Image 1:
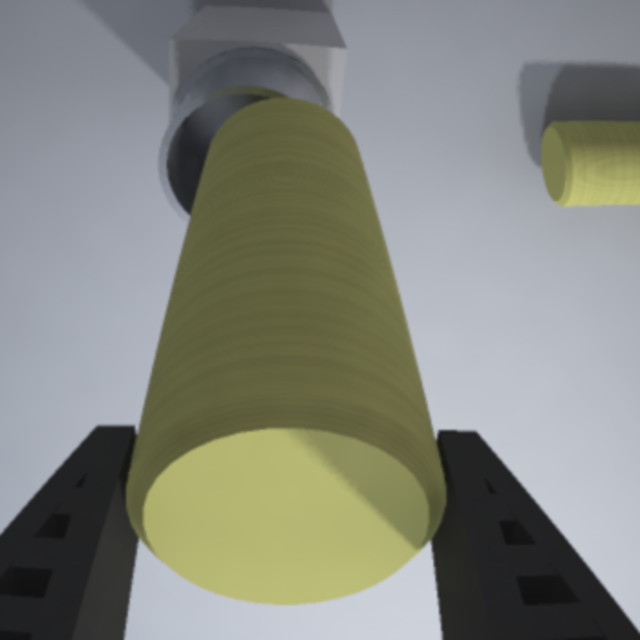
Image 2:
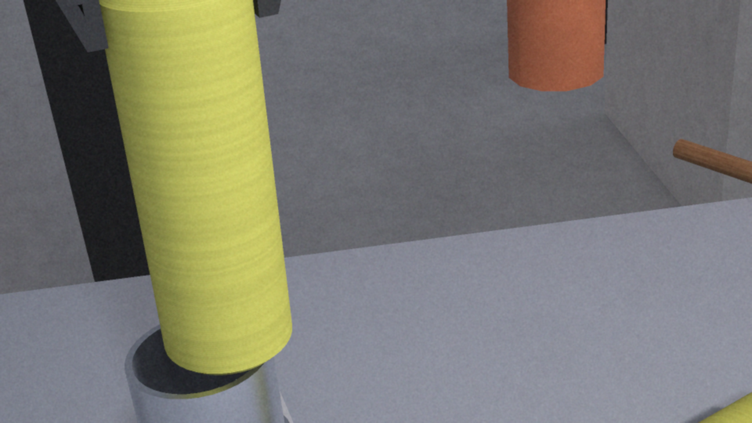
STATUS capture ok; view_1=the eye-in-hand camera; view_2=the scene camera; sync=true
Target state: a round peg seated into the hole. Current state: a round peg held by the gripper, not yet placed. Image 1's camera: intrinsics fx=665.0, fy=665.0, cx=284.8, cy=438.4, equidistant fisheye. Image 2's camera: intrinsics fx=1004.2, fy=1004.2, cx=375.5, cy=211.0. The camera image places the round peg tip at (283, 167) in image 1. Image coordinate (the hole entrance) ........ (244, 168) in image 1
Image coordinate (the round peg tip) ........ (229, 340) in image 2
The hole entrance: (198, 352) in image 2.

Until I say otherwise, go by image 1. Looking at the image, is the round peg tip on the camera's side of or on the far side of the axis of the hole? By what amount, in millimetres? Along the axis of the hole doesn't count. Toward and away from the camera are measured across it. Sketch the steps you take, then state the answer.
Image 1: tip at (283, 167), hole at (244, 168)
Image 2: tip at (229, 340), hole at (198, 352)
Let g be the gap along the axis, d the offset away from image 1's camera, and s the offset to the right in image 1
s ≈ 8.1 mm
In image 1 it looks -1.6 mm out along the axis: 0.35 g + 0.93 d - 0.08 s = -1.6
In image 2 it looks 1.2 mm out along the axis: 0.82 g - 0.57 d + 0.01 s = 1.2
Solving: g = 0.5 mm, d = -1.2 mm
Answer: Camera's side, 1.2 mm
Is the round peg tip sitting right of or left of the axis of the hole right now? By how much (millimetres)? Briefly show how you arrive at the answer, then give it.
Tip at (283, 167), hole at (244, 168)
Gap along the axis ≈ 0.5 mm
Pushed straight in, it lands at (283, 166)
Its miss has a component of 39.1 px right
Scale that way ≈ 4.83 px/mm
Offset = 39.1 / 4.83 = 8.1 mm
Answer: Right, 8.1 mm
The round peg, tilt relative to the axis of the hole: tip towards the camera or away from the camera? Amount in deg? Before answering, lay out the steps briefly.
Tip at (283, 167)
50 mm back along its center line: (284, 295)
If it were straight, that would be at (279, 289)
The difference has a component of 5.2 px away from the camera
At about 5.96 px/mm, that's 5.2 / 5.96 = 0.9 mm
Its rear end leans asin(0.9 / 50) = 1° that way, so its tip points towards the camera
Answer: Towards, 1°
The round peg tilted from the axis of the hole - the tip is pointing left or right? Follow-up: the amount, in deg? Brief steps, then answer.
Tip at (283, 167)
50 mm back along its center line: (284, 295)
If it were straight, that would be at (279, 289)
The difference has a component of 6.2 px right
At about 6.99 px/mm, that's 6.2 / 6.99 = 0.9 mm
Its rear end leans asin(0.9 / 50) = 1° that way, so its tip points left
Answer: Left, 1°
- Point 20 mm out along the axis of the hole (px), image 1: (237, 206)
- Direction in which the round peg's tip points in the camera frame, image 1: [0.00, -0.71, 0.71]
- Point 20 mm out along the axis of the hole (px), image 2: (184, 284)
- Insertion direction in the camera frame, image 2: [0.08, 0.88, 0.48]
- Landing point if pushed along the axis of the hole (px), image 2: (229, 341)
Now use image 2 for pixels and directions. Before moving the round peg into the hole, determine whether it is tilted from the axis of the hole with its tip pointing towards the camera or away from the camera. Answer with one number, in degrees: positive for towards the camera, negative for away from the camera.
-1
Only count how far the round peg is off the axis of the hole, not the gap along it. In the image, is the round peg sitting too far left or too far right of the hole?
Right
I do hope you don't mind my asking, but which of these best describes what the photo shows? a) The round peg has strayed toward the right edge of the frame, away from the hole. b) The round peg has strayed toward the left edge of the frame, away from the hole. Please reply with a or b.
a
